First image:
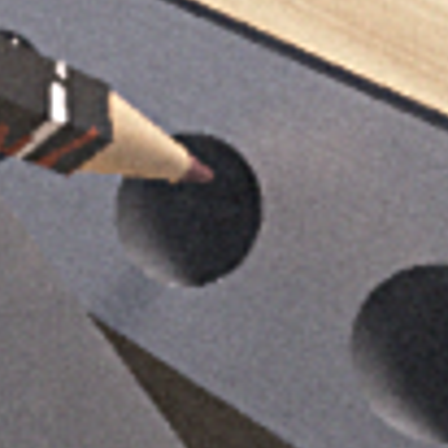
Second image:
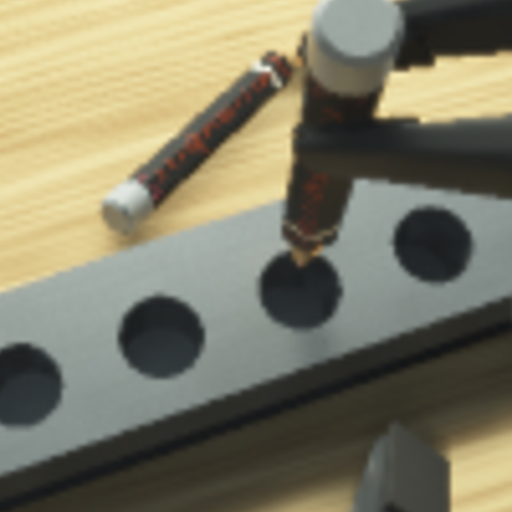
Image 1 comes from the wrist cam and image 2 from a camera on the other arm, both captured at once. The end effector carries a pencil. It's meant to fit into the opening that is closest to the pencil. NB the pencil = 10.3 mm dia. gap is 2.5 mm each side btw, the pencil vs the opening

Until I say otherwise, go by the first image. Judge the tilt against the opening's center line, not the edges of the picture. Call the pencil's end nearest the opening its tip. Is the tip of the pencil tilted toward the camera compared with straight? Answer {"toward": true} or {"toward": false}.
{"toward": true}
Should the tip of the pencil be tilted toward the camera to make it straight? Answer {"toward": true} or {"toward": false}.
{"toward": false}
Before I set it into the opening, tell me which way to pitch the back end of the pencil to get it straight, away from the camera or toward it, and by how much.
Toward the camera by 3°
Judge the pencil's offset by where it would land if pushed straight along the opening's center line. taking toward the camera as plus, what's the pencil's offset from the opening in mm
+1.7 mm
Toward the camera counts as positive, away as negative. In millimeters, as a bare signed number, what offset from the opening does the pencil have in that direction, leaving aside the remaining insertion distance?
1.7
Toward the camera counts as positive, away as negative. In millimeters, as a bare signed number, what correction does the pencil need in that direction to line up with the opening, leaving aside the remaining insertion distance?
-1.7
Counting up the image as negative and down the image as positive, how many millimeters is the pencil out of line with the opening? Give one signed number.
-3.7 mm
